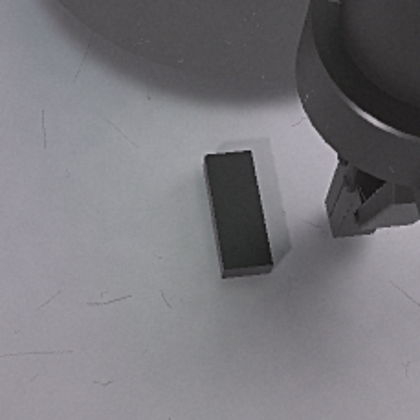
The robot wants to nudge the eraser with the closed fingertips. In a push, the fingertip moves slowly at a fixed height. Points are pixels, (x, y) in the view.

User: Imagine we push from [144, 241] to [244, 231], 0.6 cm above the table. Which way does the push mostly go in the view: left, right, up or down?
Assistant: right

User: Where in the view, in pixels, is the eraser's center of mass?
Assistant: [236, 213]

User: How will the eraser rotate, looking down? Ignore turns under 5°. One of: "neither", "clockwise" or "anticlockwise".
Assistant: anticlockwise
